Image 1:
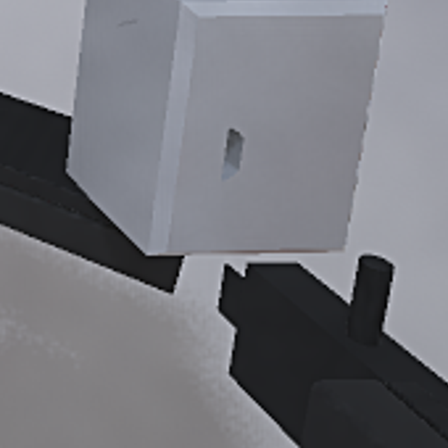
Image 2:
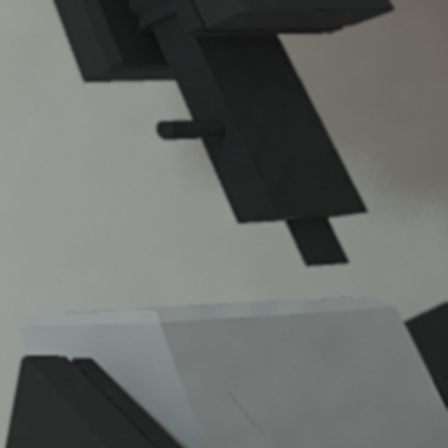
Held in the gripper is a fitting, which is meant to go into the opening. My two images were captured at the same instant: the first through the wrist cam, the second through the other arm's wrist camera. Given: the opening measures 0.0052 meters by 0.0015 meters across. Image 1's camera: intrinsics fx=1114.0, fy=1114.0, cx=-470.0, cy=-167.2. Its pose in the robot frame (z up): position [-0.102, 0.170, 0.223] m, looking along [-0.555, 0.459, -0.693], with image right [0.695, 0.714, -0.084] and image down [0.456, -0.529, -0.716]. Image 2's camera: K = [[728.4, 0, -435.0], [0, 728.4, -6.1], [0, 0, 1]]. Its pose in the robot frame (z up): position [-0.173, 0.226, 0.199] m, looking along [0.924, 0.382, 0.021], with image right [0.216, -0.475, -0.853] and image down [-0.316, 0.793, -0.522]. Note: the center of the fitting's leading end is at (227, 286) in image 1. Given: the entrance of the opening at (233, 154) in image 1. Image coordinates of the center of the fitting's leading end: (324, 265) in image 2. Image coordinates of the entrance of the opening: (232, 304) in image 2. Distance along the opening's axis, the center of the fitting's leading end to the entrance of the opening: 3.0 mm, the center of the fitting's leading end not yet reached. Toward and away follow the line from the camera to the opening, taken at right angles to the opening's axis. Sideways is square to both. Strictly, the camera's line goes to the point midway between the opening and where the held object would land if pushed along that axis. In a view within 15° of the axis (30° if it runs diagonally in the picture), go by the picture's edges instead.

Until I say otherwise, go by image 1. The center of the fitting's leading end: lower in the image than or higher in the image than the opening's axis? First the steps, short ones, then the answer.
Tip at (227, 286), opening at (233, 154)
Gap along the axis ≈ 3.0 mm
Pushed straight in, it lands at (205, 266)
Its miss has a component of 104.0 px toward the bottom of the picture
Scale that way ≈ 11.04 px/mm
Offset = 104.0 / 11.04 = 9.4 mm
Final answer: Lower
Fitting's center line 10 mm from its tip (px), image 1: (307, 359)
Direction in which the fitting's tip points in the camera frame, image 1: [-0.04, -0.20, 0.98]
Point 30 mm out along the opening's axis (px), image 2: (120, 29)
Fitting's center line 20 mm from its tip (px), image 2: (237, 80)
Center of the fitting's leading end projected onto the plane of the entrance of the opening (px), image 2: (339, 297)
